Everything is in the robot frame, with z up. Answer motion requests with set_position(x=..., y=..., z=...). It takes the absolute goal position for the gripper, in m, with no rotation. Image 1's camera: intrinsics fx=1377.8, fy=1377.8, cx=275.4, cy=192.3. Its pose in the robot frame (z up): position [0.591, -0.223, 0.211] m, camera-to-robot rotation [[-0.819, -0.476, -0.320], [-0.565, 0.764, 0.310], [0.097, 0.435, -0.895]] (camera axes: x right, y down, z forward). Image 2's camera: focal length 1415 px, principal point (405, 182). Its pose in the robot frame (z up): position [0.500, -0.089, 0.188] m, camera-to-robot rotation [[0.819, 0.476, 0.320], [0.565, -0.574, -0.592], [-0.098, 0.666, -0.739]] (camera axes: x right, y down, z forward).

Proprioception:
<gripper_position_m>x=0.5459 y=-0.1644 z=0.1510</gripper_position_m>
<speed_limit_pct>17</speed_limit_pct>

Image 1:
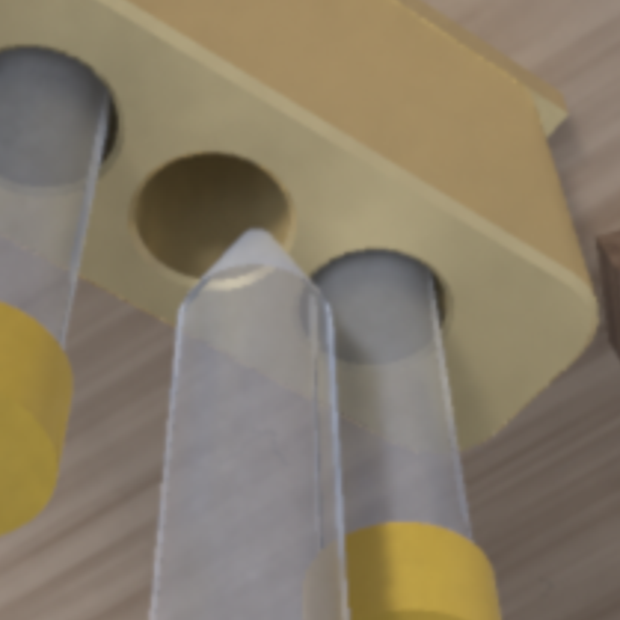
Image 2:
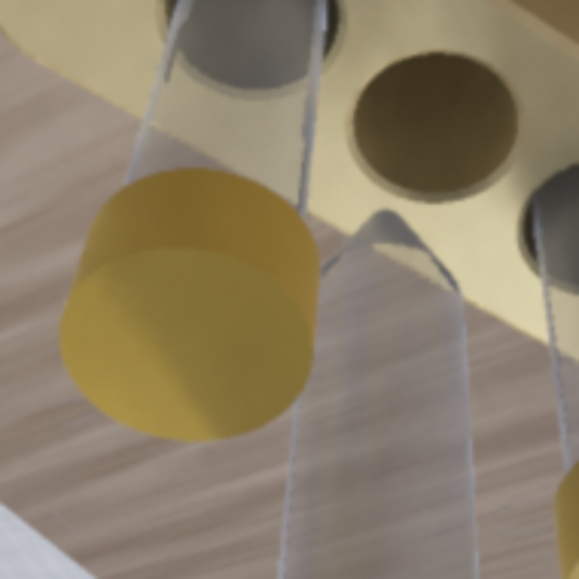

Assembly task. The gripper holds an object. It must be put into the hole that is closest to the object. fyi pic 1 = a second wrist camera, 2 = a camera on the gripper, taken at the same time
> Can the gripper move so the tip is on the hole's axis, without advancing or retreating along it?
set_position(x=0.5474, y=-0.1578, z=0.1499)
